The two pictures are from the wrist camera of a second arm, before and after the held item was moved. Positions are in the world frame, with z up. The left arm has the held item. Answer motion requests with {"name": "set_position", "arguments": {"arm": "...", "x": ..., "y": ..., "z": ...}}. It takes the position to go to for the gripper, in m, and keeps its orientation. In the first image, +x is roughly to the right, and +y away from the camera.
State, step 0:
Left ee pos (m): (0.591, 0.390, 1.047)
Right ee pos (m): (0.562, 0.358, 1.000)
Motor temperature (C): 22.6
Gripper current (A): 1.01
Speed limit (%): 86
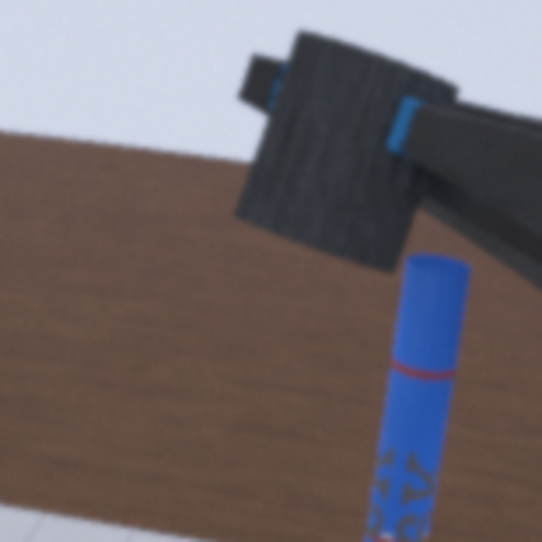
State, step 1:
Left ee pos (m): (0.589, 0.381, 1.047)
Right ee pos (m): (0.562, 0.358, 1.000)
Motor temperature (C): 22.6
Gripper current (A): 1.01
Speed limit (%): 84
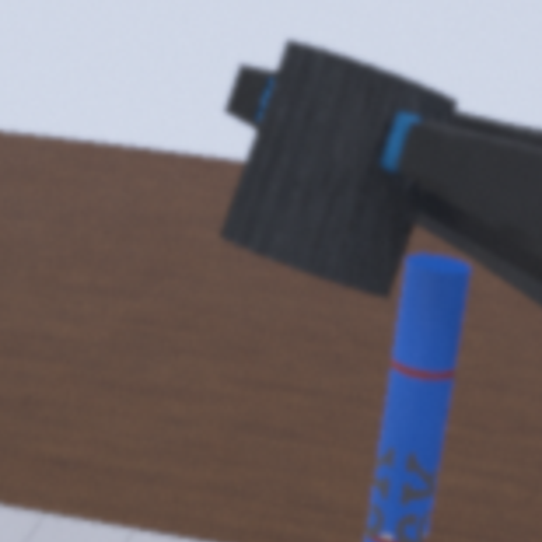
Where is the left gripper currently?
(0.589, 0.381, 1.047)
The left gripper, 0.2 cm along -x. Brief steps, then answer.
Now at (0.589, 0.381, 1.047)
Move by (-0.002, 0.000, 0.000)
x: 0.589 - 0.002 = 0.587
y: 0.381 + 0.000 = 0.381
z: 1.047 + 0.000 = 1.047
Answer: {"name": "set_position", "arguments": {"arm": "left", "x": 0.587, "y": 0.381, "z": 1.047}}
